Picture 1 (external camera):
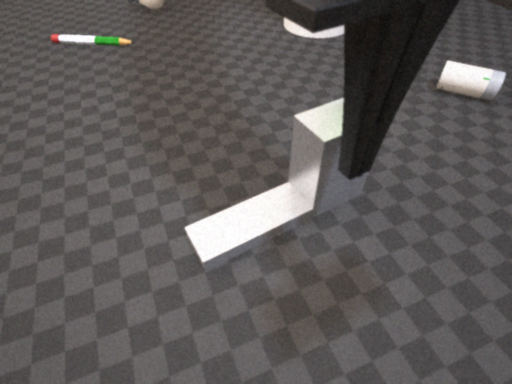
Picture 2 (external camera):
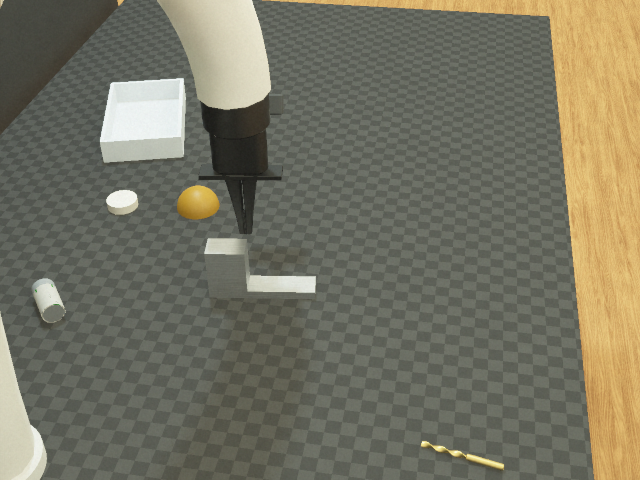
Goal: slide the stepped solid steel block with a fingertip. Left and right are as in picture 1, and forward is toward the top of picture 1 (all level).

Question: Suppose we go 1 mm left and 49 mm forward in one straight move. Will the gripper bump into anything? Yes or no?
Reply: Yes
